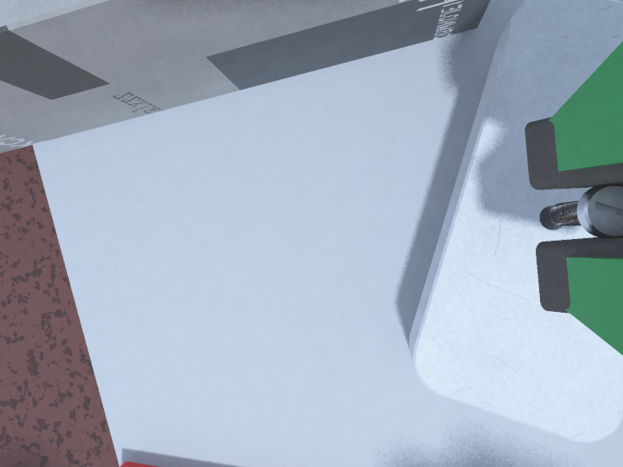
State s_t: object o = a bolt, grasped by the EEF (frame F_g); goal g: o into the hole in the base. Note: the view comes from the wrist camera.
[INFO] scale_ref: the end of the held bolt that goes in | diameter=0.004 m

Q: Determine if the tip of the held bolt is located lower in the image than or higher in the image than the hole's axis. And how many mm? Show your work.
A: Tip at (561,214), hole at (552,217)
Gap along the axis ≈ 6.3 mm
Pushed straight in, it lands at (552,215)
Its miss has a component of 2.8 px up in the image
Scale that way ≈ 5.49 px/mm
Offset = 2.8 / 5.49 = 0.5 mm
Final answer: higher, 0.5 mm
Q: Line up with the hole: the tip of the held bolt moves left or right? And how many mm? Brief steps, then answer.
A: Tip at (561,214), hole at (552,217)
Gap along the axis ≈ 6.3 mm
Pushed straight in, it lands at (552,215)
Its miss has a component of 0.3 px left
Scale that way ≈ 5.93 px/mm
Offset = 0.3 / 5.93 = 0.1 mm
Final answer: right, 0.1 mm
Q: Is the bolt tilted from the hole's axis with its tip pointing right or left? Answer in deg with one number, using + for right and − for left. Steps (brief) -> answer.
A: Tip at (561,214)
20 mm back along its center line: (598,212)
If it were straight, that would be at (595,212)
The difference has a component of 2.7 px right
At about 7.53 px/mm, that's 2.7 / 7.53 = 0.4 mm
Its back end leans asin(0.4 / 20) = 1° that way, so its tip points left
Final answer: -1
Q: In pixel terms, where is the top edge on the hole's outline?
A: (552,205)
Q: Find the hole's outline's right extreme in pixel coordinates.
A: (566,217)
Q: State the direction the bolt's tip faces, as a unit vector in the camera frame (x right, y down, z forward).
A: [0.20, 0.05, 0.98]
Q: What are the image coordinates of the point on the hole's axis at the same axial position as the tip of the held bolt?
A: (561,217)
